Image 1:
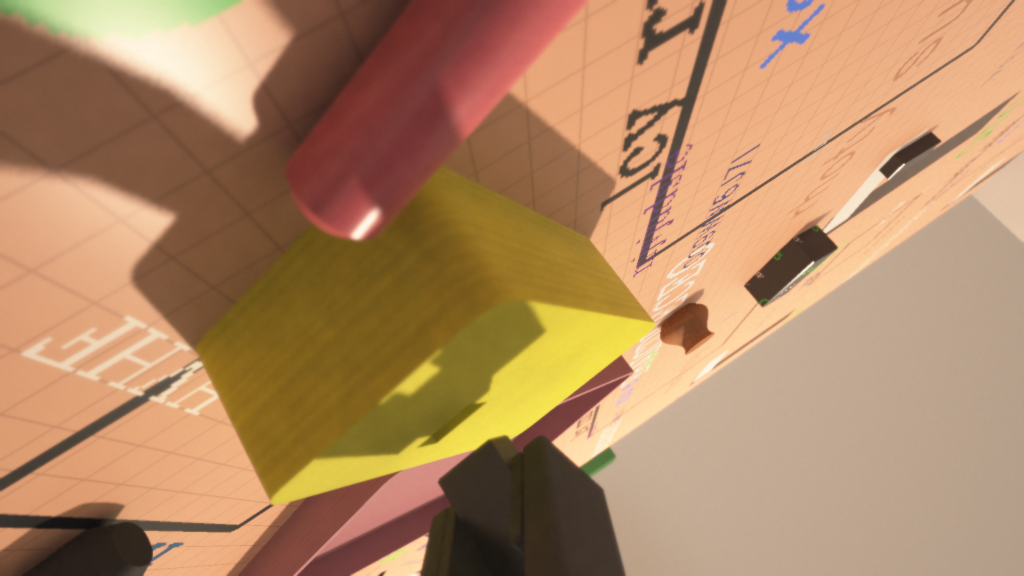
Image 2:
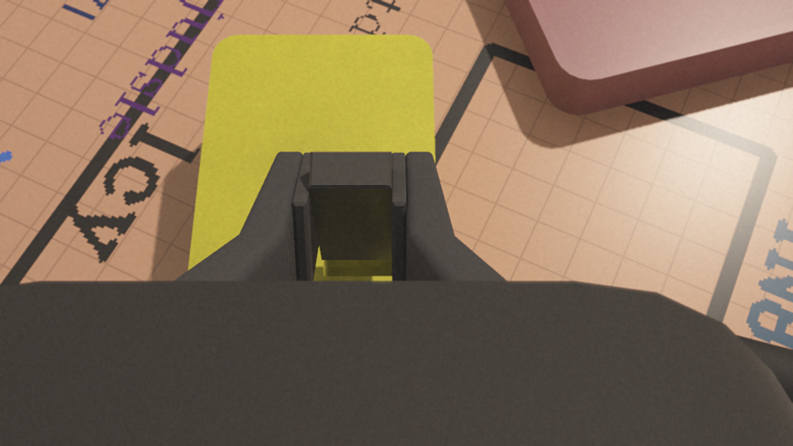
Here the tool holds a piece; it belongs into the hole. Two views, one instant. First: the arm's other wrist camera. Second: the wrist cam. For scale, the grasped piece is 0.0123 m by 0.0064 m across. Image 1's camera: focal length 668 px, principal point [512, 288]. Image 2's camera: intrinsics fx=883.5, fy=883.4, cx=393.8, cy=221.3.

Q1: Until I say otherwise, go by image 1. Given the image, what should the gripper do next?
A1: It's lined up and straight, so push it straight in.
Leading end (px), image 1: [471, 456]
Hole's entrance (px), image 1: [452, 424]
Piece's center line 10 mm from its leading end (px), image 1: [504, 509]
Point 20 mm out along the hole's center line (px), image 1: [517, 529]
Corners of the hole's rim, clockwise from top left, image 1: [415, 448], [469, 404], [487, 401], [436, 443]
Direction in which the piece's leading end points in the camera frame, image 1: [-0.55, -0.77, 0.33]
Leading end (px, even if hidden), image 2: [357, 244]
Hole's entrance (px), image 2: [358, 259]
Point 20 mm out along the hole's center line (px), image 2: [353, 209]
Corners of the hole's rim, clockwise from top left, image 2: [324, 242], [392, 242], [392, 276], [322, 276]
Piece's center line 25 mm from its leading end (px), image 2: [351, 174]
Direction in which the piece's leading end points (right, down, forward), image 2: [0.00, 0.44, 0.90]
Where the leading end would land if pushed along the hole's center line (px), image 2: [358, 259]
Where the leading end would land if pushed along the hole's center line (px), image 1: [452, 424]
